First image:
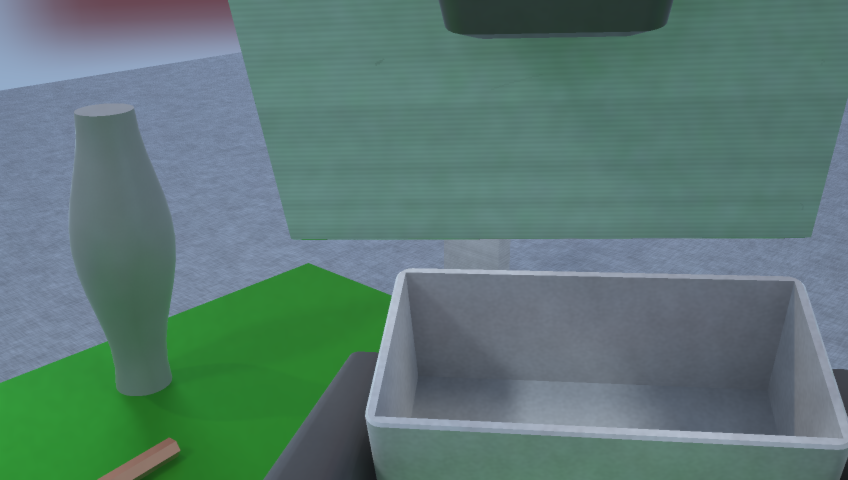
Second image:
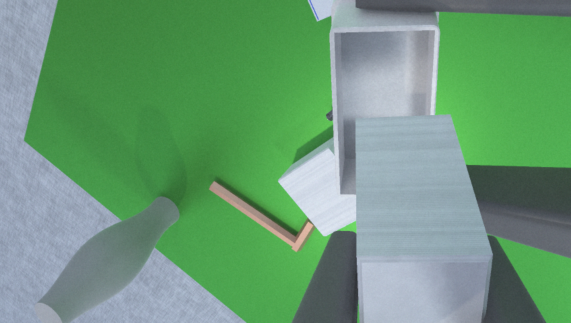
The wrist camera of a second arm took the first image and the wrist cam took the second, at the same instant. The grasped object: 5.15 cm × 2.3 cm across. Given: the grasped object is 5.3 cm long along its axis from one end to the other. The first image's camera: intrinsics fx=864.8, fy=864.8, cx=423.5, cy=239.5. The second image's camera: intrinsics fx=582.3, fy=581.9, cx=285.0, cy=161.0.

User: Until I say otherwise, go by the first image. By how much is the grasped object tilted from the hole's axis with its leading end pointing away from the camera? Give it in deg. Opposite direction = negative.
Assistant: +3.0

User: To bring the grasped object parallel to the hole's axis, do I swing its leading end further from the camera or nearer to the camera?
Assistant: nearer

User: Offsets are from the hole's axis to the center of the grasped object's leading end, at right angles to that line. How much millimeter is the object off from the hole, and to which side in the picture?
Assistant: 7 mm to the left

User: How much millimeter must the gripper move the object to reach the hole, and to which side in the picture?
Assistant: 7 mm to the right

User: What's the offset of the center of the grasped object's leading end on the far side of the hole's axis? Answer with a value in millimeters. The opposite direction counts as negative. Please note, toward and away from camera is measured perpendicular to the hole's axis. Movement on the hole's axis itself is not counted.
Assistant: -5

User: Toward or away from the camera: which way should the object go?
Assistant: Away from the camera

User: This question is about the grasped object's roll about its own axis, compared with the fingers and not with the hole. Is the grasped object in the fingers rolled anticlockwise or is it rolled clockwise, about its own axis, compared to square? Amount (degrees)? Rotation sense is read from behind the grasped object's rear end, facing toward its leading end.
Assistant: anticlockwise, 0.9°

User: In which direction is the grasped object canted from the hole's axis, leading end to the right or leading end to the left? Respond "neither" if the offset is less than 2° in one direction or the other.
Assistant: neither

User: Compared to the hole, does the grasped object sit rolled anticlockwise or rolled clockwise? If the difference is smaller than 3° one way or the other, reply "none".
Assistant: none

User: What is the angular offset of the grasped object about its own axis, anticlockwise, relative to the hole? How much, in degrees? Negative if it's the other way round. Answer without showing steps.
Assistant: +0.9

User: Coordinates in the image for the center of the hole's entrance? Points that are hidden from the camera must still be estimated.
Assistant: (596, 344)

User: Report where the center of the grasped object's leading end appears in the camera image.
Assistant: (540, 175)

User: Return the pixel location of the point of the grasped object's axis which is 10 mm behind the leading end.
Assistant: (539, 98)

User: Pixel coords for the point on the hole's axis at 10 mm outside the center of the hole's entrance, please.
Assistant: (599, 290)

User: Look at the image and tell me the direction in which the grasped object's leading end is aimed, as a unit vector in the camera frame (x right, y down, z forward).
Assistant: [0.10, 0.75, 0.66]

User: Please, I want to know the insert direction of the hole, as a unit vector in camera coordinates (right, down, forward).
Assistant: [0.08, 0.78, 0.62]

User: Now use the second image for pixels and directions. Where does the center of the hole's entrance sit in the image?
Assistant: (383, 120)

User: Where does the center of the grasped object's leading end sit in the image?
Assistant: (401, 199)

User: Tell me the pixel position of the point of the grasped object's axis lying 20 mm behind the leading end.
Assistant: (407, 247)

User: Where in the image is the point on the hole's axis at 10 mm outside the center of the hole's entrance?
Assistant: (382, 135)

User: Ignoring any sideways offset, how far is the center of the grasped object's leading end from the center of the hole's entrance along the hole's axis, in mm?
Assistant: 31 mm

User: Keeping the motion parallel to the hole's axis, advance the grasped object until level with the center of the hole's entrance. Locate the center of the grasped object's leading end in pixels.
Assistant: (399, 141)

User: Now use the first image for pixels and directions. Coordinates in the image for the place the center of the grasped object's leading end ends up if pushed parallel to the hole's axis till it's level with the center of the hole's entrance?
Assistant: (539, 370)
